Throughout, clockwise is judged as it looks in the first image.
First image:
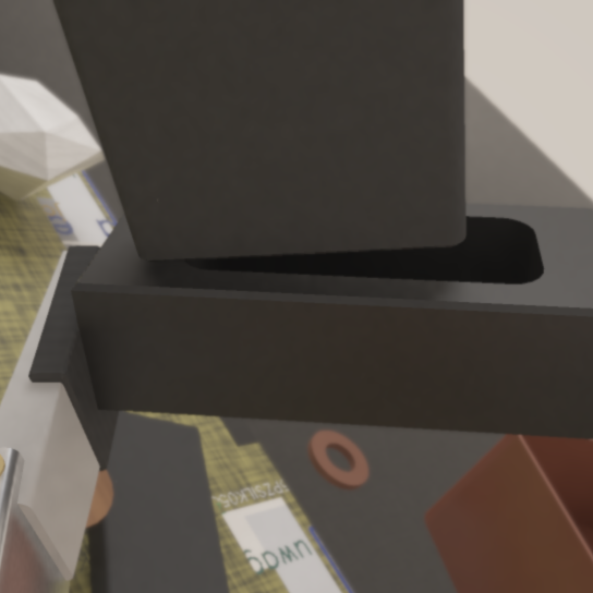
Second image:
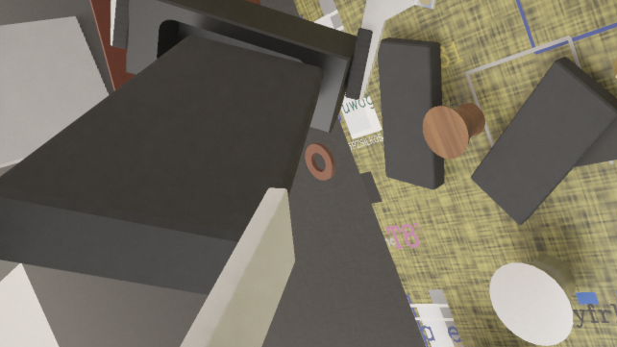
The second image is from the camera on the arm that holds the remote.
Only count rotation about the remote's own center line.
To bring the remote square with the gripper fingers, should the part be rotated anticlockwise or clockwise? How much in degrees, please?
Anticlockwise, 15.5°
